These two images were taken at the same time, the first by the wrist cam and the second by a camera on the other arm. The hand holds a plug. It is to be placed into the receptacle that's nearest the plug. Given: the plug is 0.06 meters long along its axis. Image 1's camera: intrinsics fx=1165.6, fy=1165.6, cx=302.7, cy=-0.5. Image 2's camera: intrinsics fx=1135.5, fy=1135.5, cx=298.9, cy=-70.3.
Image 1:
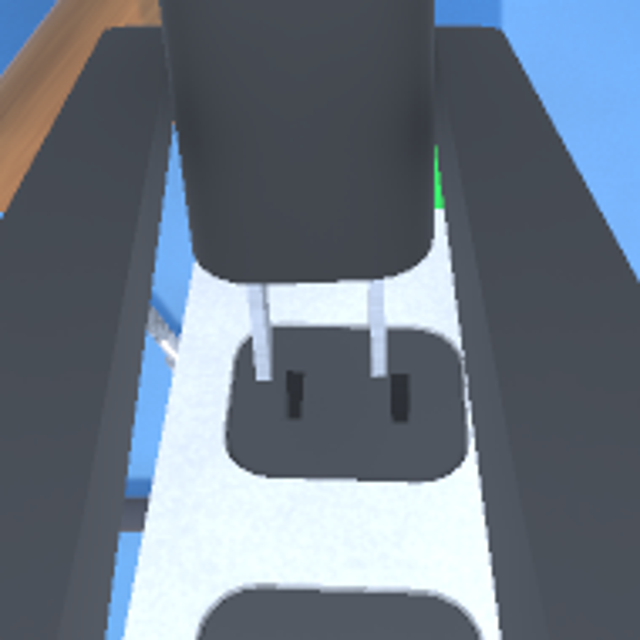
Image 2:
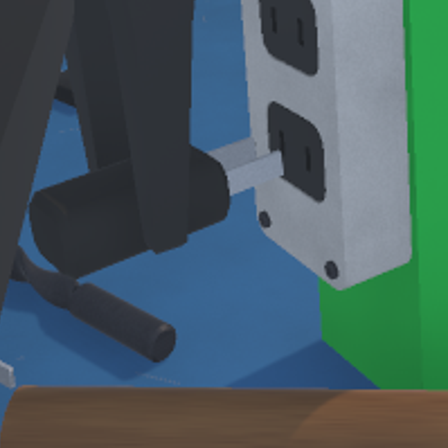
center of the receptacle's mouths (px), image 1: x=346, y=396
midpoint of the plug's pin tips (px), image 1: x=321, y=358
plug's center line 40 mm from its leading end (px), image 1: x=301, y=59
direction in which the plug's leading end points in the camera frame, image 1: [0.05, 0.86, 0.50]
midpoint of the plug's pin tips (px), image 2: x=268, y=154
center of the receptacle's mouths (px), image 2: x=294, y=151
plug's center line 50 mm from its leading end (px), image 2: x=88, y=222
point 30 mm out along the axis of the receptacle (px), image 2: x=193, y=184
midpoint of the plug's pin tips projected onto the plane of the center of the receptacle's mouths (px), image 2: x=299, y=144
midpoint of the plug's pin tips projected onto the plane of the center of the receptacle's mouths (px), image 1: x=322, y=416
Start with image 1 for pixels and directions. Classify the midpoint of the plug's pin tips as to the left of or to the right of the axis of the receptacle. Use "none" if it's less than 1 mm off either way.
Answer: left
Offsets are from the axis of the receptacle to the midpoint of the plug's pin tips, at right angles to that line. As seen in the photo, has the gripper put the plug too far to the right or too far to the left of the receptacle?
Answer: It has put it too far to the left.
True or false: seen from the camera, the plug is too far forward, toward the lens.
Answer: True
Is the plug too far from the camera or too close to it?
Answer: Too close to the camera, by 2.8 mm.
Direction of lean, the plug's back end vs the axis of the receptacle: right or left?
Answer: left
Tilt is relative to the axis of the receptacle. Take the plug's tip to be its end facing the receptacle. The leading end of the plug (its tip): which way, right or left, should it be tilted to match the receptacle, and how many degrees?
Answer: Left, 2°
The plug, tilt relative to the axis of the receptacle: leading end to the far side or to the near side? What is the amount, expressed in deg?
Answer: near side, 1 degree
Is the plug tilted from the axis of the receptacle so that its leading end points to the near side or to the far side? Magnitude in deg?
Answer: near side, 1 degree
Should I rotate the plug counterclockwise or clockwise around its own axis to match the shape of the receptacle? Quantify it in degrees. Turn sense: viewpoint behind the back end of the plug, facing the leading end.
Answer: clockwise, 3 degrees
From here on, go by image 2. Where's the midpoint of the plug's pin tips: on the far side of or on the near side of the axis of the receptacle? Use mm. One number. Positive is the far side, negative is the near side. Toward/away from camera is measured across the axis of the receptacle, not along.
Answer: -3.8
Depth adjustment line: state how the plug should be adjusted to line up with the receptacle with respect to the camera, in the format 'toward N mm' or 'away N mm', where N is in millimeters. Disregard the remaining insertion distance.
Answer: away 3.8 mm
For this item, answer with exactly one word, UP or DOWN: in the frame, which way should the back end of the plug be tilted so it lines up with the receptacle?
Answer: UP
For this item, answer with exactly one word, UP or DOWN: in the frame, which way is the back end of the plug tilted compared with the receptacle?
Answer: DOWN
